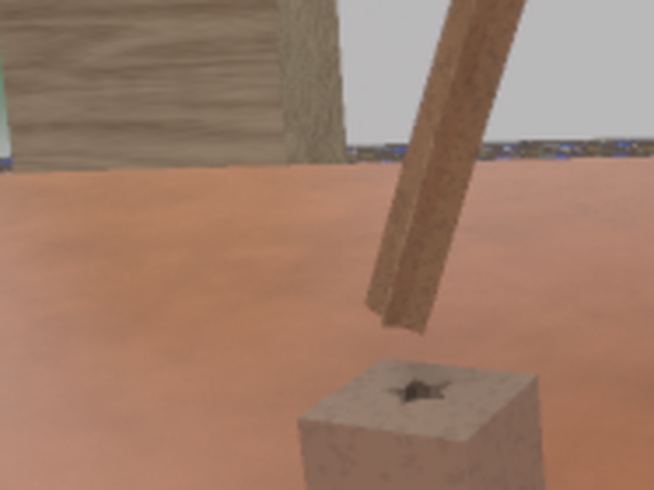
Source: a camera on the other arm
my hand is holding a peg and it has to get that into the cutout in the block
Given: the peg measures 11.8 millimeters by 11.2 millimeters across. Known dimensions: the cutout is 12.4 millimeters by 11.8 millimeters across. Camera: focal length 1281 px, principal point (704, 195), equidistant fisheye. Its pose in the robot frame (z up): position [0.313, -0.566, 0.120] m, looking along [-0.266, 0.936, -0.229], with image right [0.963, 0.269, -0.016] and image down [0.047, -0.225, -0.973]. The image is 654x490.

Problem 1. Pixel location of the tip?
(398, 318)
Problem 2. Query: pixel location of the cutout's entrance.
(419, 389)
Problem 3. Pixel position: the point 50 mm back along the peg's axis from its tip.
(479, 41)
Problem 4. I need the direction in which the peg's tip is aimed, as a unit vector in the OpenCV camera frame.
[-0.33, 0.89, 0.30]
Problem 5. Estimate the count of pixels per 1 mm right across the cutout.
5.8
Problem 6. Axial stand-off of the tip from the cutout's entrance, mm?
12.7 mm
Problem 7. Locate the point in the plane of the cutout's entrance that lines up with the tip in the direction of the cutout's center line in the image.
(404, 388)
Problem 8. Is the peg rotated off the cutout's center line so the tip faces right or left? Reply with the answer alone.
left
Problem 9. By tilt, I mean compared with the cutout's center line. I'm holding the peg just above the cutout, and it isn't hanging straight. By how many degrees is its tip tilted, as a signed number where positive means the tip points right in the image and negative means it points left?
-18°
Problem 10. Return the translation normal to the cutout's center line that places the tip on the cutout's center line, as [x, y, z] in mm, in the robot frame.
[2.9, 0.0, 0.0]
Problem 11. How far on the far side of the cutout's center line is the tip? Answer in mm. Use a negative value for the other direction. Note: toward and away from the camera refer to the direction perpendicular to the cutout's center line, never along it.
1.5
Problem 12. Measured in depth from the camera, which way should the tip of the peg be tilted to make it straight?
Toward the camera
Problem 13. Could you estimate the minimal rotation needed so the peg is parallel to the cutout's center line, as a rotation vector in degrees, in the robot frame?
[1, -21, 0]
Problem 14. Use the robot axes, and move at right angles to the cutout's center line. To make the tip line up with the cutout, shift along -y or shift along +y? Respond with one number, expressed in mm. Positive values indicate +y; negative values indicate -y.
0.0
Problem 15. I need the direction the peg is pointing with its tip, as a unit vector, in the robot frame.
[-0.36, -0.01, -0.93]
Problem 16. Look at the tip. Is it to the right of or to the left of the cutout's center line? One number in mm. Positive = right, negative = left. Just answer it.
-2.5
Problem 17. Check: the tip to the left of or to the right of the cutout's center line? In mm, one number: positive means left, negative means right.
2.5
